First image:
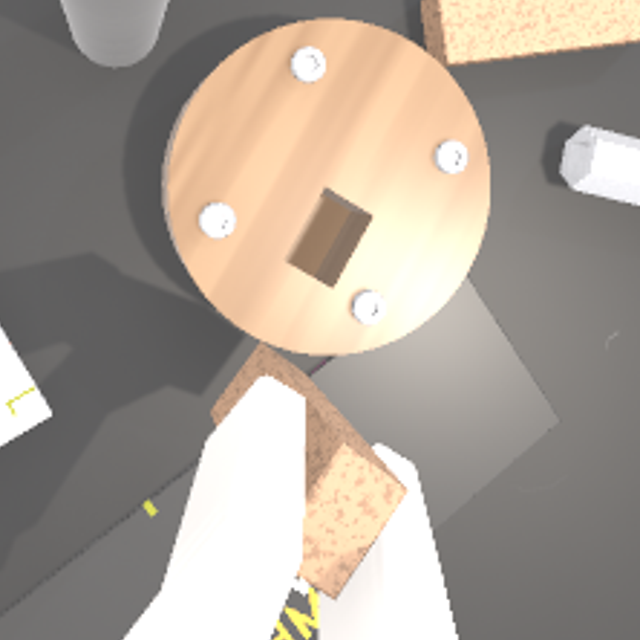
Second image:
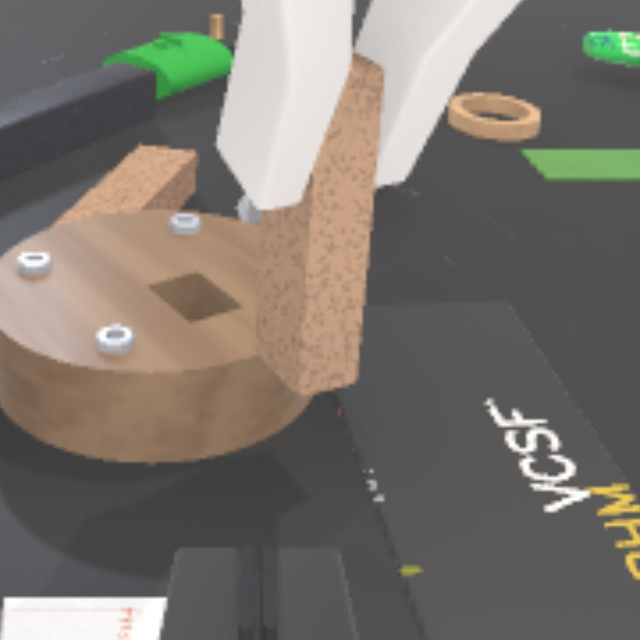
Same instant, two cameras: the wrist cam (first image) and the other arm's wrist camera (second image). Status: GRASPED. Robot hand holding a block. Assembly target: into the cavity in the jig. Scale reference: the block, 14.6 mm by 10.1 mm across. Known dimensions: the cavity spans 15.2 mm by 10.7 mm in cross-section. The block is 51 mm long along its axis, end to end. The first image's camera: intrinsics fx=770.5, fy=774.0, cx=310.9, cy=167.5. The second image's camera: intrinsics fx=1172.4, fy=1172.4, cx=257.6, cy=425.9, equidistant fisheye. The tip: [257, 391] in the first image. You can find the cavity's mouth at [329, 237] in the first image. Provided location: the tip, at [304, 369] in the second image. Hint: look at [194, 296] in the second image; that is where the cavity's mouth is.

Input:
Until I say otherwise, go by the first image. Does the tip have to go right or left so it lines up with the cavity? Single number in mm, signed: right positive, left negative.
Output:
13.1
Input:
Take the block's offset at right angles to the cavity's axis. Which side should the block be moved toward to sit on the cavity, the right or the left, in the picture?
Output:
right
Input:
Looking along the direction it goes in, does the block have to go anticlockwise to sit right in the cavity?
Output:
Yes
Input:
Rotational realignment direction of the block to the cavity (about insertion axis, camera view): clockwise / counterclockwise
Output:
counterclockwise
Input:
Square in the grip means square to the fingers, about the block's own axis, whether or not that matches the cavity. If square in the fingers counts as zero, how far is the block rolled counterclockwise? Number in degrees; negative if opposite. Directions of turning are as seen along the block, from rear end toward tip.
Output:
-4
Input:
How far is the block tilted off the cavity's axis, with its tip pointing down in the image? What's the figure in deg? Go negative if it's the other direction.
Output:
0
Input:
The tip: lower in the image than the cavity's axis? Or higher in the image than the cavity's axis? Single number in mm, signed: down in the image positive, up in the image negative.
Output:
26.5
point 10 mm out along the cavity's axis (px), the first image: [345, 243]
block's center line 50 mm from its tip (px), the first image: [337, 520]
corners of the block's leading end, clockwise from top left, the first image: [261, 344], [300, 373], [254, 437], [213, 409]
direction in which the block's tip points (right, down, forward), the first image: [-0.25, -0.01, 0.97]
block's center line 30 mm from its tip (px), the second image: [316, 192]
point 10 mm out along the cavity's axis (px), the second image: [194, 244]
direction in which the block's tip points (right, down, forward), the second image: [-0.04, 0.82, 0.57]
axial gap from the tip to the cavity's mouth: 0.4 mm
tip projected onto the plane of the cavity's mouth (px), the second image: [304, 371]
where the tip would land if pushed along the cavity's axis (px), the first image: [257, 390]
